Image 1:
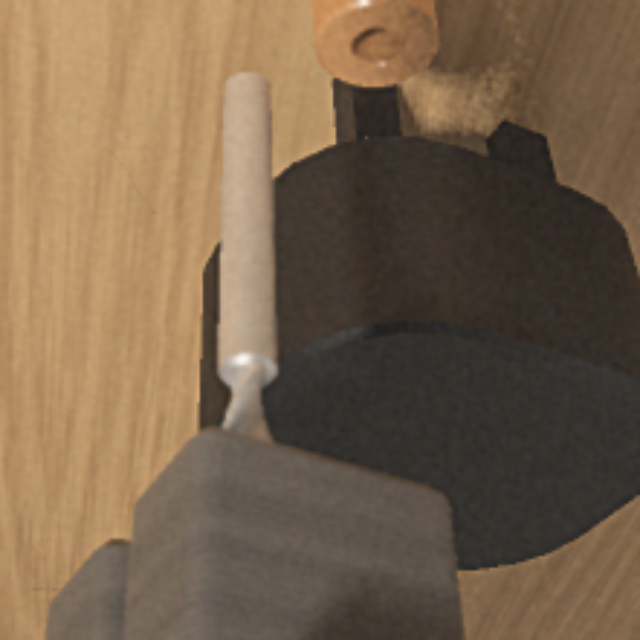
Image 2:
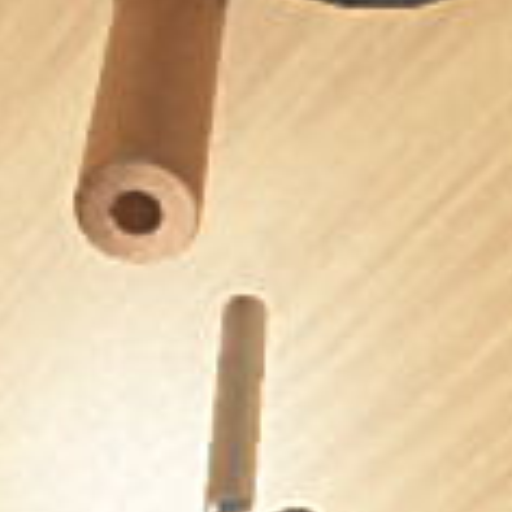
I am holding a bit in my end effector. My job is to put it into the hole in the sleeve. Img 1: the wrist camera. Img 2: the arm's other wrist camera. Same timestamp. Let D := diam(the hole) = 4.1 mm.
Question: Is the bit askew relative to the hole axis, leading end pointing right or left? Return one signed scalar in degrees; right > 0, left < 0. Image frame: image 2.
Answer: 0
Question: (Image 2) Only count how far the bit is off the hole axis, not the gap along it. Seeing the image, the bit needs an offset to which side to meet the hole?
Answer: The left
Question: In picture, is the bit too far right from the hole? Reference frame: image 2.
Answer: Yes
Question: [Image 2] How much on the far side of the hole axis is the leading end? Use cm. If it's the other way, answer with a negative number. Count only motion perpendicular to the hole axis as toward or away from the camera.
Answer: 0.5
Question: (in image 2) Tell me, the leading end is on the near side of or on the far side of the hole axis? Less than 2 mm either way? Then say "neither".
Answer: Far side
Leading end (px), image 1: [247, 85]
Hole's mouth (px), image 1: [377, 46]
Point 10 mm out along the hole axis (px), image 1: [388, 142]
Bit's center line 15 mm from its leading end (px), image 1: [247, 247]
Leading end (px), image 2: [245, 310]
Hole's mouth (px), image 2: [136, 213]
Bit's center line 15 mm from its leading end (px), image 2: [235, 430]
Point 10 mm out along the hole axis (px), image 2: [124, 287]
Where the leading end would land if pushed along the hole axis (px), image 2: [248, 277]
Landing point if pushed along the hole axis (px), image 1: [247, 44]
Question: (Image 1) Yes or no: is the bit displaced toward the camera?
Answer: Yes
